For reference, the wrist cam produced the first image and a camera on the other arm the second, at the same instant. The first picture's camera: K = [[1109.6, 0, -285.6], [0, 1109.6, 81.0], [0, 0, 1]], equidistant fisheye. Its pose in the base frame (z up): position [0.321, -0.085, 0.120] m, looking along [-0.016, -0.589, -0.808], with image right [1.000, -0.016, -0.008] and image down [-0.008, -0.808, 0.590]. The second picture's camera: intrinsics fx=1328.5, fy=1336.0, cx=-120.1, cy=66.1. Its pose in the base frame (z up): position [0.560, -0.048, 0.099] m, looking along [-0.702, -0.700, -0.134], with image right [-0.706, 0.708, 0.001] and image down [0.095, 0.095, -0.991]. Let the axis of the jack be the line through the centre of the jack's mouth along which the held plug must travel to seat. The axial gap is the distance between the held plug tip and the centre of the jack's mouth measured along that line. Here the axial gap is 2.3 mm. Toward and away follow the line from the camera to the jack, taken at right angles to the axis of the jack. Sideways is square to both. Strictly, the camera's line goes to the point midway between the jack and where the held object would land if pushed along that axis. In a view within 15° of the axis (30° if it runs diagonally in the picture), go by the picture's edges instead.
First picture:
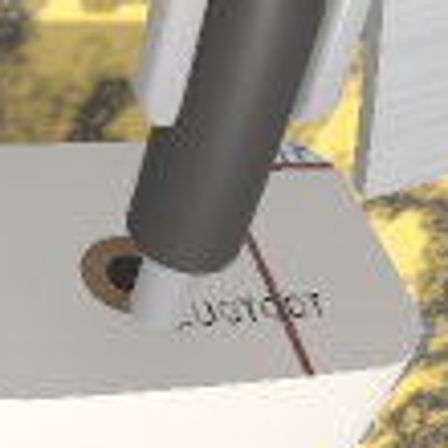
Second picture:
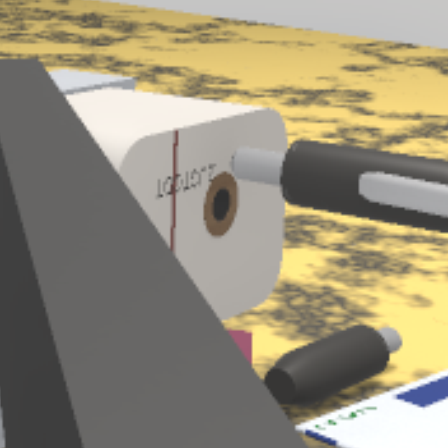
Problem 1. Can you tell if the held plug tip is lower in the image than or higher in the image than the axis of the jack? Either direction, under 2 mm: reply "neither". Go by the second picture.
higher
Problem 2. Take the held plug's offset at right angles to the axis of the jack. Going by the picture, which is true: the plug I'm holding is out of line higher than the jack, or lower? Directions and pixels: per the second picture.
higher
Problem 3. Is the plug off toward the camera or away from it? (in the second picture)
toward
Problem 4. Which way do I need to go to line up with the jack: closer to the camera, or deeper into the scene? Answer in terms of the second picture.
Deeper into the scene.
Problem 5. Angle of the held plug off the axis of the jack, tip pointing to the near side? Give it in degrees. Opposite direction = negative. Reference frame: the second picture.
0
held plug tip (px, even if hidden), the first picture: (154, 314)
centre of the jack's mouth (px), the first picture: (133, 274)
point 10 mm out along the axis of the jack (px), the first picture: (156, 201)
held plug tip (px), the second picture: (236, 162)
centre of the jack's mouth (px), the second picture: (221, 204)
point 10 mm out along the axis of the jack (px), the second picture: (274, 214)
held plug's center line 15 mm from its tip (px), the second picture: (320, 175)
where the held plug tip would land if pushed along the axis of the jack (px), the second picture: (224, 160)
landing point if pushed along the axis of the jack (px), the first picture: (148, 330)
